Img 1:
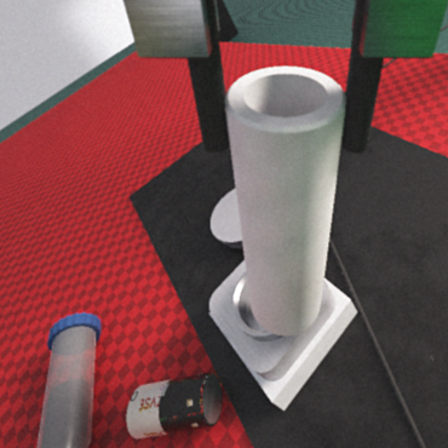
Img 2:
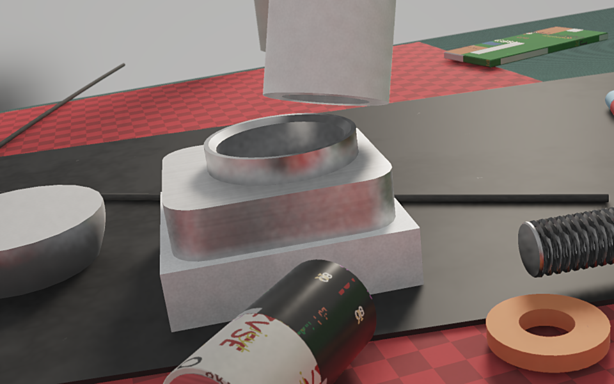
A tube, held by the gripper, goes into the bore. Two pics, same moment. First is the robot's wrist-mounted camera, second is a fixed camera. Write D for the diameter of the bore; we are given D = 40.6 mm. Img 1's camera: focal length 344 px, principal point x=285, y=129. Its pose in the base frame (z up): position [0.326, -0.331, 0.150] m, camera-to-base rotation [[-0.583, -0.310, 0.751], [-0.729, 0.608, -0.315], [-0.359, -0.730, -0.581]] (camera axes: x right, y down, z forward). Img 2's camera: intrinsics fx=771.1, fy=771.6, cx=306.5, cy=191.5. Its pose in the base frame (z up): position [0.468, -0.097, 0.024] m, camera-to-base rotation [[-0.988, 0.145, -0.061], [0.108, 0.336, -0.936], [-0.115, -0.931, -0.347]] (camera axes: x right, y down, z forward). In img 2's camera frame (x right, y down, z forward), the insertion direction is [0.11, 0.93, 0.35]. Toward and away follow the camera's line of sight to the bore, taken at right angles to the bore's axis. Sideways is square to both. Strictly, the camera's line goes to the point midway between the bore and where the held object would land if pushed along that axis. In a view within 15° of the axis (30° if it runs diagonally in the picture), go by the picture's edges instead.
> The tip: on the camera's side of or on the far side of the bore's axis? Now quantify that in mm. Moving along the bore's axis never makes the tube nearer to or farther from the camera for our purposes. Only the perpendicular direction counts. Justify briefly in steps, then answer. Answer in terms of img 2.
Img 2: tip at x=325, y=99, bore at x=279, y=134
Img 1: tip at x=285, y=297, bore at x=266, y=293
Let g be the gap along the axis, d the offset away from img 2's camera, and s the offset to the right in img 2
s ≈ 15.7 mm
In img 2 it looks 9.0 mm out along the axis: 0.96 g + 0.27 d - 0.01 s = 9.0
In img 1 it looks 6.1 mm across the axis (right is positive): 1.0 d - 0.1 s = 6.1
Solving: g = 7.4 mm, d = 7.7 mm
So: 7.7 mm to the far side
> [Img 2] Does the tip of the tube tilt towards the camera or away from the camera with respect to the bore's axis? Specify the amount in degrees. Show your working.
If it were straight, the tube would be seen about 76° from end-on
It's seen about 95° from end-on
Its back end leans 95 - 76 = 19° away from the camera, so its tip points towards the camera
So: 19° towards
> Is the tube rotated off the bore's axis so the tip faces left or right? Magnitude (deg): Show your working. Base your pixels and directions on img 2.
Tip at x=325, y=99
20 mm back along its center line: x=330, y=36
If it were straight, that would be at x=318, y=36
The difference has a component of 11.9 px right
At about 3.21 px/mm, that's 11.9 / 3.21 = 3.7 mm
Its back end leans asin(3.7 / 20) = 11° that way, so its tip points left
So: 11° left
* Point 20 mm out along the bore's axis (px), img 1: x=253, y=277
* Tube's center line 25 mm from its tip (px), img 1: x=285, y=274
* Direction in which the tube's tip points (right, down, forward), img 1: [0.00, 0.80, 0.61]
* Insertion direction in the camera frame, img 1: [0.36, 0.73, 0.58]
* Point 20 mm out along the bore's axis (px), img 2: x=271, y=70
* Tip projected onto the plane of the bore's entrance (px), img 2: x=328, y=121
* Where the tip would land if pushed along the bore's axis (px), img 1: x=290, y=303
